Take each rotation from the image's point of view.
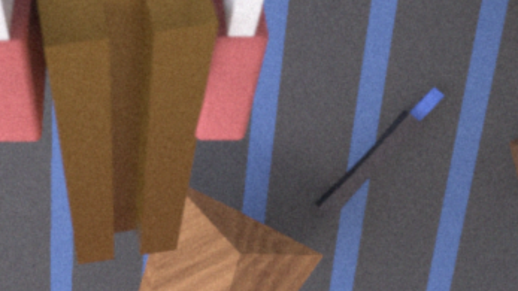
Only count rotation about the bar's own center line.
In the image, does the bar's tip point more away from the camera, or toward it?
away

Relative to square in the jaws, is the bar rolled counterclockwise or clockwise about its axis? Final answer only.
counterclockwise

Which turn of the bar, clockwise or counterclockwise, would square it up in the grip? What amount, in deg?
9° clockwise
